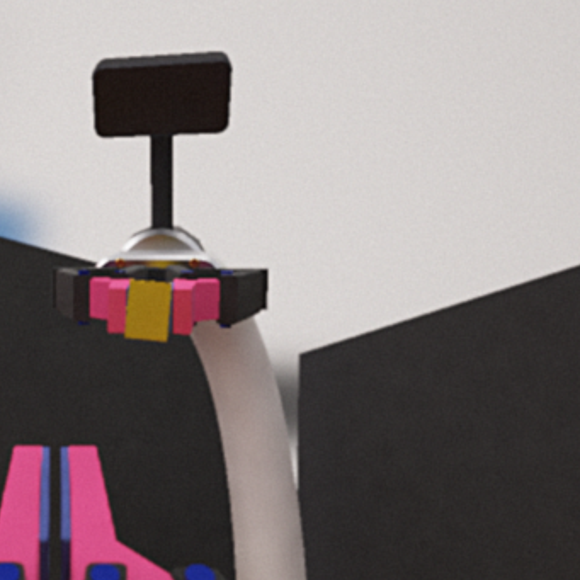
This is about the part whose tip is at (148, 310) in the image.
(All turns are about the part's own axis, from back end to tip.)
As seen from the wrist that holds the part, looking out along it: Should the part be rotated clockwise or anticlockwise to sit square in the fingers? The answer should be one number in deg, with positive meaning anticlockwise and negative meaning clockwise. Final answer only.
-4

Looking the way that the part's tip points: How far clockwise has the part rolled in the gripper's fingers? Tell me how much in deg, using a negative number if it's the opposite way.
-4

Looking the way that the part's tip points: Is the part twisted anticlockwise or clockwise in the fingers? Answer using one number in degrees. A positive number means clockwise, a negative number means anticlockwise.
-4
